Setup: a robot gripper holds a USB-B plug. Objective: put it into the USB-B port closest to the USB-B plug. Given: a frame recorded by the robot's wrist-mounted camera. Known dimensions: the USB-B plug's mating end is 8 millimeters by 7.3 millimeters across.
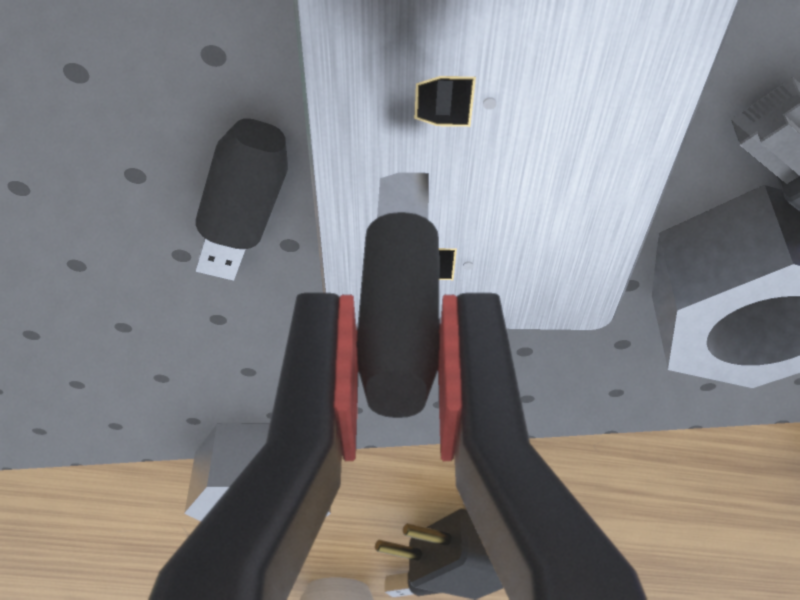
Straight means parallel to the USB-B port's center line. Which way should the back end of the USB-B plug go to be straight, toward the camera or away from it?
Away from the camera, by 7°.
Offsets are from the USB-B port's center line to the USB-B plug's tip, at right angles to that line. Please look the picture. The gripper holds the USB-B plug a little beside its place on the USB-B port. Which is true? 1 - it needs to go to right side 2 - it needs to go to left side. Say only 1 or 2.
1
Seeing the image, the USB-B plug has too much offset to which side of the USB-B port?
The left
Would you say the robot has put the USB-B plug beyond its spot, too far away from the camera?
Yes
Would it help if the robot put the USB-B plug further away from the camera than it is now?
No
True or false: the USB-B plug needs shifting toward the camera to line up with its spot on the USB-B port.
True
